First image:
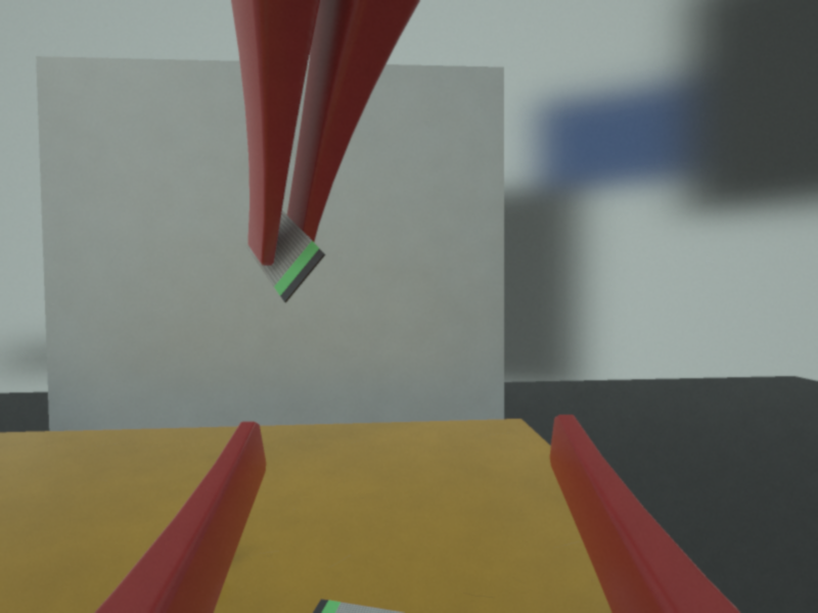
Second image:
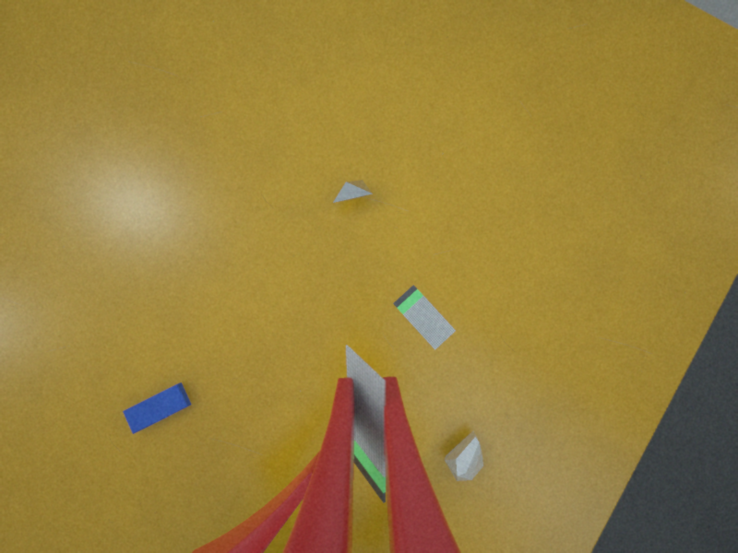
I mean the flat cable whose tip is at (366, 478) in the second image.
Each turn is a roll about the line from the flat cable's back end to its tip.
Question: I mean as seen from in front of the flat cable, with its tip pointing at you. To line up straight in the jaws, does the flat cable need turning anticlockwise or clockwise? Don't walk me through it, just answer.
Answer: anticlockwise
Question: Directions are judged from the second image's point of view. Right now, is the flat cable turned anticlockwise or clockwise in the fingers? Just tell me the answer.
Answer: anticlockwise
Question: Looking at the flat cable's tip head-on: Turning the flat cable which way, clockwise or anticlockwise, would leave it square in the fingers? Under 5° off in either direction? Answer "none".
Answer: anticlockwise
